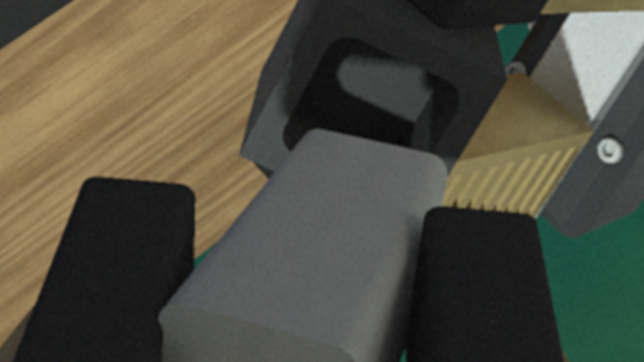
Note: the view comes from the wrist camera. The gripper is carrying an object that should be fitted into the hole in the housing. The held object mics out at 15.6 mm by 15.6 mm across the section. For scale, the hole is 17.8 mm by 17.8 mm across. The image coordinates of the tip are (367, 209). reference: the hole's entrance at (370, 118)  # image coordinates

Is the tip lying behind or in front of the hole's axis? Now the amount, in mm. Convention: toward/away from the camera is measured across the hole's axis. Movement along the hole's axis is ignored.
0.0 mm
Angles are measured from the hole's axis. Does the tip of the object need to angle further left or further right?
Further left
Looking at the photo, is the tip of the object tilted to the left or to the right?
To the right.
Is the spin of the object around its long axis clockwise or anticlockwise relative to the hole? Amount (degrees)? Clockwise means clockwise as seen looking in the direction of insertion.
21° anticlockwise
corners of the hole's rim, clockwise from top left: (337, 28), (469, 90), (401, 202), (274, 145)
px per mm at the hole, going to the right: 8.2
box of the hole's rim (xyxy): [274, 28, 469, 202]
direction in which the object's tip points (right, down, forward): [0.28, -0.22, 0.93]
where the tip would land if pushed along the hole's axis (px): (370, 118)
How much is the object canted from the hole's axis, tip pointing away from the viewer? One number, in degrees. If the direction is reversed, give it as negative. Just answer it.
6
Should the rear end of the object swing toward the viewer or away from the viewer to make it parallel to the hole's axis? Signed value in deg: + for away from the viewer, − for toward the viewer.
6
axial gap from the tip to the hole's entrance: 19.3 mm
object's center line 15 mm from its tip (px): (324, 284)
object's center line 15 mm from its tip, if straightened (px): (363, 304)
